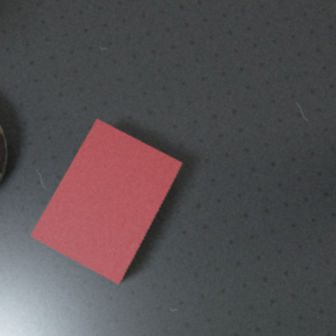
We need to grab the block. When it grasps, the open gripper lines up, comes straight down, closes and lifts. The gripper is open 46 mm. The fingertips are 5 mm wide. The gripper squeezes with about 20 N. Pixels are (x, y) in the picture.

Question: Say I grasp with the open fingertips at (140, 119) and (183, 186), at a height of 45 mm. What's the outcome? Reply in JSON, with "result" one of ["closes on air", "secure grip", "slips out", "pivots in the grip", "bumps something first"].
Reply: {"result": "closes on air"}
